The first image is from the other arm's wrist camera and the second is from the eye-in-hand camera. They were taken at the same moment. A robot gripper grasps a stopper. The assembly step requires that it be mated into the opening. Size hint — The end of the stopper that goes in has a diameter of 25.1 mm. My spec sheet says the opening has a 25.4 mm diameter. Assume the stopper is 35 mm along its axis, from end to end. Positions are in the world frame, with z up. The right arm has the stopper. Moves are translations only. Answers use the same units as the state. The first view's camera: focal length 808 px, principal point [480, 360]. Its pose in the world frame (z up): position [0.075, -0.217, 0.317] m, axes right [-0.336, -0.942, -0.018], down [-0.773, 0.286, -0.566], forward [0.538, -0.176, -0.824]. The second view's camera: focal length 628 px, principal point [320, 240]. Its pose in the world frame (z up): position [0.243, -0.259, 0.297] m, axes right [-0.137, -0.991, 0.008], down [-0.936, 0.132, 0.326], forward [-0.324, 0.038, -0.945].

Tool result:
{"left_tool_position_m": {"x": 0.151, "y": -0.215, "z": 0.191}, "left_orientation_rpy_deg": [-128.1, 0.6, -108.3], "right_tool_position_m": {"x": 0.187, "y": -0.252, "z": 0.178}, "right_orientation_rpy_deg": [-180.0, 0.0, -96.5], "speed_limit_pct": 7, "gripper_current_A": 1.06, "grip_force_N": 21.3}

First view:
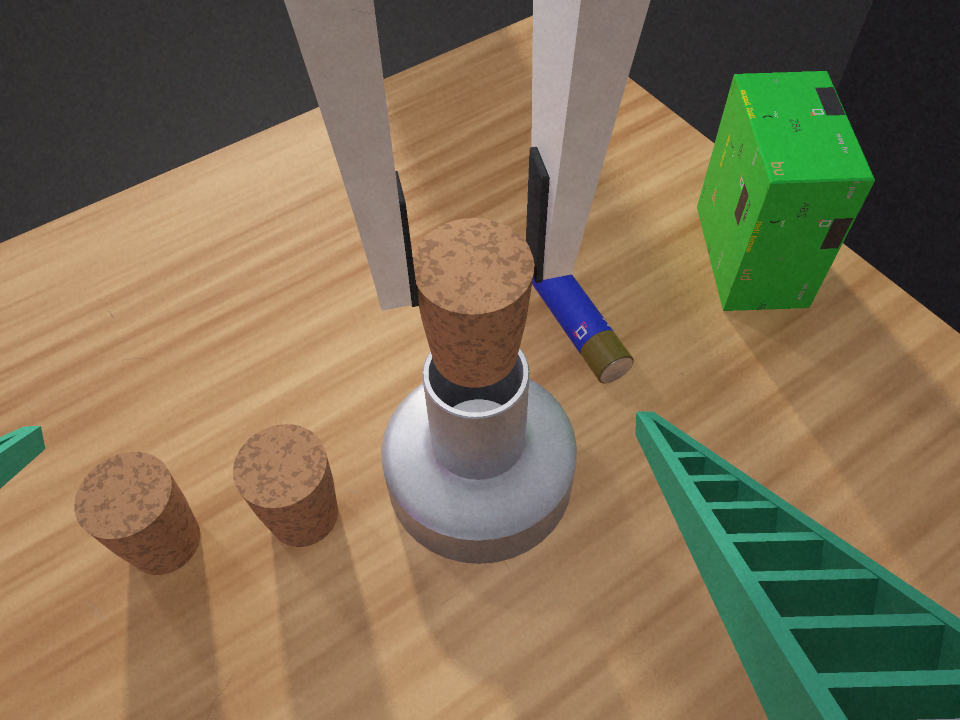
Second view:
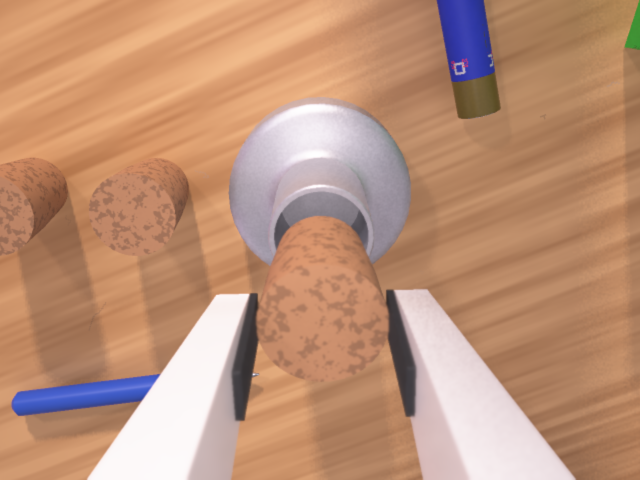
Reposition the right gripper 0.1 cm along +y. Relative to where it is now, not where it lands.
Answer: {"x": 0.000, "y": 0.001, "z": 0.000}
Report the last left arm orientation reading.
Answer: [-128.1, 0.6, -108.3]
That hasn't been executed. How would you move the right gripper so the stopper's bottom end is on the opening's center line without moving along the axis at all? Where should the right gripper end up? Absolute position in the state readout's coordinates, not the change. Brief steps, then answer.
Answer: Now at {"x": 0.187, "y": -0.252, "z": 0.178}
Move by {"x": 0.001, "y": 0.000, "z": 0.000}
x: 0.187 + 0.001 = 0.188
y: -0.252 + 0.000 = -0.252
z: 0.178 + 0.000 = 0.178
=> {"x": 0.188, "y": -0.252, "z": 0.178}
